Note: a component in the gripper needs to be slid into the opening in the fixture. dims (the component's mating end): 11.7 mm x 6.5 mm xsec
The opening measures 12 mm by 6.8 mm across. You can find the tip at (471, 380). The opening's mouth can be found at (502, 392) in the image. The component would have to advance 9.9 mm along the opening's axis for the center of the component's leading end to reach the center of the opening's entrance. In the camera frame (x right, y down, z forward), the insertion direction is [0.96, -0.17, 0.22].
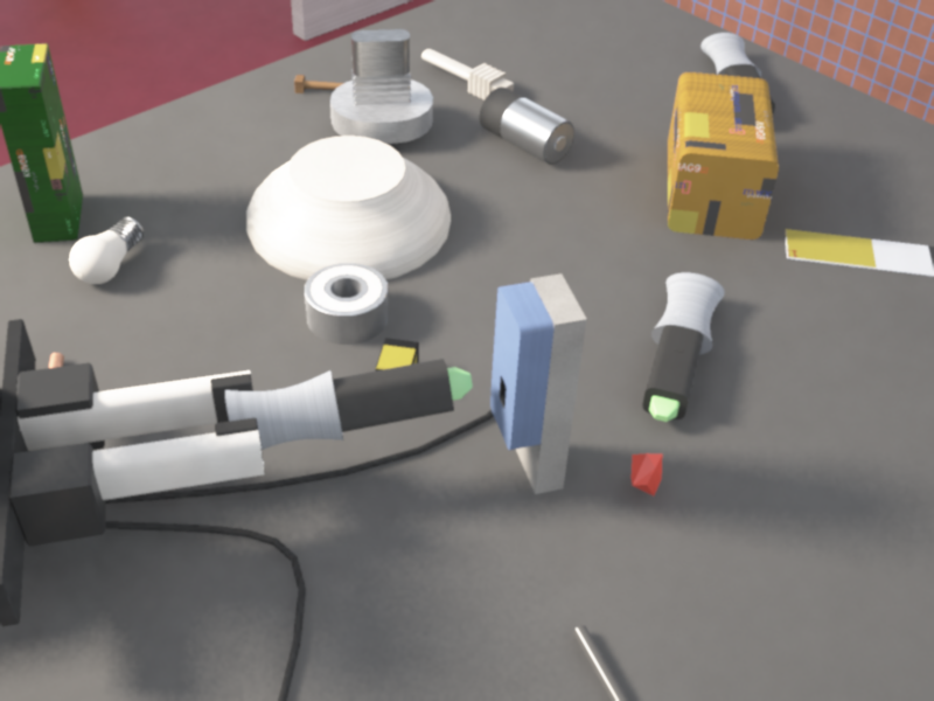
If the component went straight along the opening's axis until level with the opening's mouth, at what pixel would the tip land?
(495, 376)
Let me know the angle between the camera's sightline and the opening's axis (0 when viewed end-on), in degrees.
75
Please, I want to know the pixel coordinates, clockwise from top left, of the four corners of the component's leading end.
(469, 372), (470, 375), (472, 388), (471, 385)
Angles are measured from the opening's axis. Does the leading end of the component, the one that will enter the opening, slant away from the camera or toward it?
toward
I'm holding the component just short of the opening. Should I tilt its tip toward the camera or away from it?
Away from the camera.
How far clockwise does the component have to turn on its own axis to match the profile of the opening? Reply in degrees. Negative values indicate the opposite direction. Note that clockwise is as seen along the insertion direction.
+25
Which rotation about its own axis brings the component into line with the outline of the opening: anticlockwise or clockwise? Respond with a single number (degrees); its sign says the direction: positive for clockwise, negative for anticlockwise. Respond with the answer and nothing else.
+25
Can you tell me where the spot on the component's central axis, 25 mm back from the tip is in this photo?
(407, 392)
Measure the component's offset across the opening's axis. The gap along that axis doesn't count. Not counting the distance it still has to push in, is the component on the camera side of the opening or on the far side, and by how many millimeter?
On the far side, 6.5 mm.
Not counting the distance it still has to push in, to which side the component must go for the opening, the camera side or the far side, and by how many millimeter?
To the camera side, 6.5 mm.
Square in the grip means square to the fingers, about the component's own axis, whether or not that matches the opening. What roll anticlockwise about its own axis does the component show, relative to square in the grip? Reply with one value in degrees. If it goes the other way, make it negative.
+25
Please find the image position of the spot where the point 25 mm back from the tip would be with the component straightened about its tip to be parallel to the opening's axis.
(408, 391)
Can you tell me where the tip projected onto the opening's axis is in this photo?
(478, 396)
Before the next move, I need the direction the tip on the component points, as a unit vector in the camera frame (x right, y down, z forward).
[0.98, -0.18, 0.10]
